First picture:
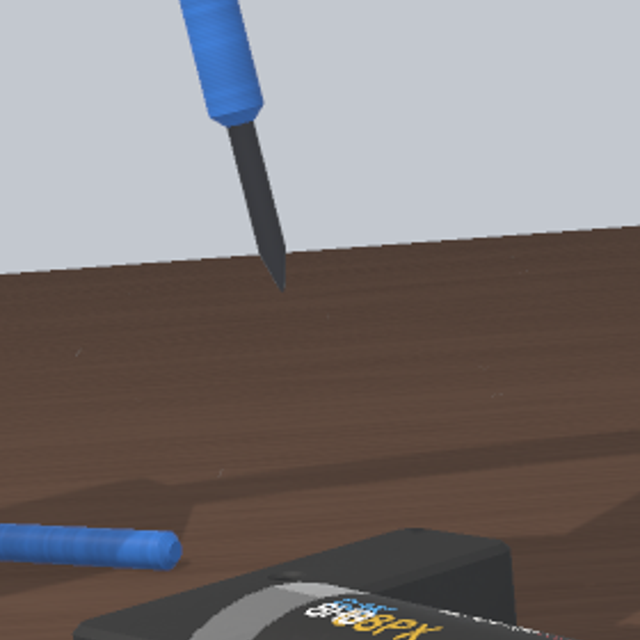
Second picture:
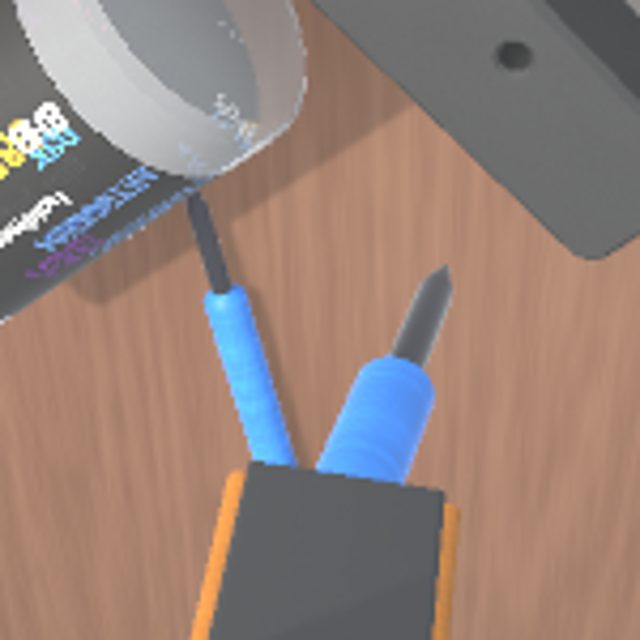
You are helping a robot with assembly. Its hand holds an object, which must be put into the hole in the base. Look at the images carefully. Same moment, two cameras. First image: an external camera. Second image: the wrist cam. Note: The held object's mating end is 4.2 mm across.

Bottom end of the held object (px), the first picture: [282, 291]
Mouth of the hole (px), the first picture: [286, 576]
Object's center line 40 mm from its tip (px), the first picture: [217, 33]
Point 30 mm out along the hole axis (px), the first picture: [269, 381]
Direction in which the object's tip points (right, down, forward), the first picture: [0.24, 0.97, 0.07]
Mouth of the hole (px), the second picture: [514, 59]
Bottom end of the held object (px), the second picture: [446, 266]
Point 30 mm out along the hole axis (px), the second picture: [472, 181]
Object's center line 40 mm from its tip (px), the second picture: [368, 456]
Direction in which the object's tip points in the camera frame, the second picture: [0.22, -0.53, 0.82]
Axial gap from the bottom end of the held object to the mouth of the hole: 44 mm
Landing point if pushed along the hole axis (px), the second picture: [509, 79]
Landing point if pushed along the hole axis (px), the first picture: [307, 575]

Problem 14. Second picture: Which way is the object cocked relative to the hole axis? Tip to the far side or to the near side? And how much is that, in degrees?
Far side, 9°

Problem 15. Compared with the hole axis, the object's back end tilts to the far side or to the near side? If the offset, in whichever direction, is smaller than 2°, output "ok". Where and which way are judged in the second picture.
Near side

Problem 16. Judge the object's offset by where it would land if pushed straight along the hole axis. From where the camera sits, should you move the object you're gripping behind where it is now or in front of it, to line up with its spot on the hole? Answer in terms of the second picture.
In front

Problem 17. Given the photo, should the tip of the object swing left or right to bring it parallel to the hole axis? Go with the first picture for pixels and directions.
Left

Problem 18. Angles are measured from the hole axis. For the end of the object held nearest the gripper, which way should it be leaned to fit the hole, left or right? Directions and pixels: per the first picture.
right
